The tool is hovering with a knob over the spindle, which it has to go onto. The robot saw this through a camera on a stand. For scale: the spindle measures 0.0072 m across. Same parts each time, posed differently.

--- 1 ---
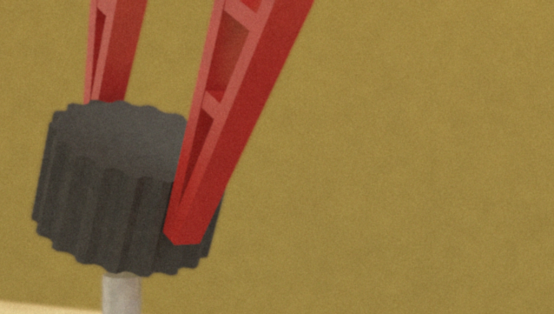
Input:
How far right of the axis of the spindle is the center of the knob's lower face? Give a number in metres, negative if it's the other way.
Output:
0.000
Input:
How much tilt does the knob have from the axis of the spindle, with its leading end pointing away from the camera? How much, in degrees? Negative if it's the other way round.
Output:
19.5
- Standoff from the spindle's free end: 0.009 m

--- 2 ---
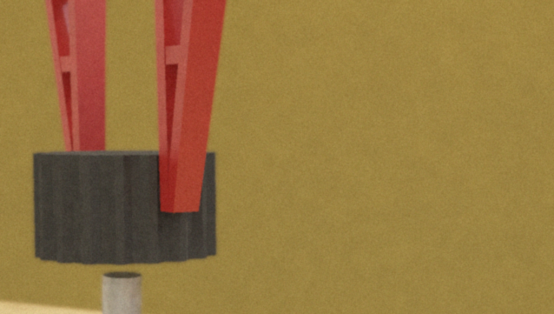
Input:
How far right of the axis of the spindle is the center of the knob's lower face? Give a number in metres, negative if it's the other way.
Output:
0.001
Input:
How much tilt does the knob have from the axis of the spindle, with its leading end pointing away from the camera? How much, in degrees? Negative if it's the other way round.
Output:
-3.5
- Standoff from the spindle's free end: 0.004 m
